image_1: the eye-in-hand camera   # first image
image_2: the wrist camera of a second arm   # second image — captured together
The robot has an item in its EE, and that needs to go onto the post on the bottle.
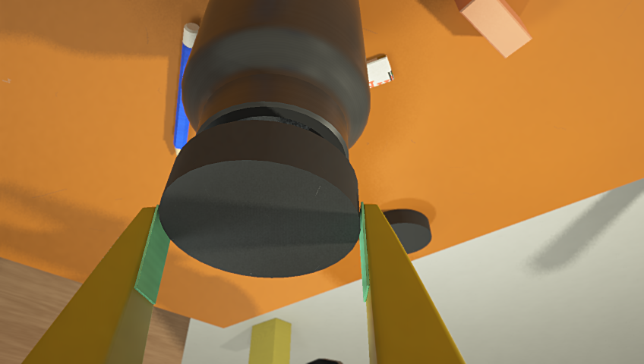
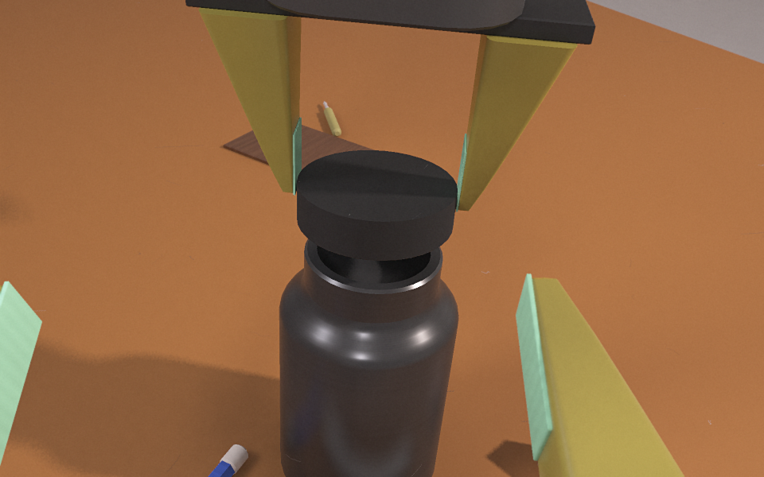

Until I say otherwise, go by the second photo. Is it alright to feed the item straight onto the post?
No. Tilt the item's tail end 3 degrees nearer to the camera, pivoting on its leading end. Shift the item 1.3 mm nearer to the camera. Then slide it straight on.
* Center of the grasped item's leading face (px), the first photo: [267, 190]
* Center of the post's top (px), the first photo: [271, 164]
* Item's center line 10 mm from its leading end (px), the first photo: [263, 217]
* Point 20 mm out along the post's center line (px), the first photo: [266, 215]
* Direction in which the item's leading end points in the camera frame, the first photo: [0.01, -0.74, 0.67]
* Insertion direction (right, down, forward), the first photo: [0.00, -0.78, 0.63]
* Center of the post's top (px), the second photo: [374, 249]
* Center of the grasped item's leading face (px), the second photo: [375, 219]
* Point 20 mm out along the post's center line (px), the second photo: [377, 200]
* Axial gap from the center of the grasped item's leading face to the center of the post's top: 11.6 mm
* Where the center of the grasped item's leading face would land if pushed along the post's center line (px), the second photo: [373, 247]
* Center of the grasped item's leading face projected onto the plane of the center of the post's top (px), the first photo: [270, 161]
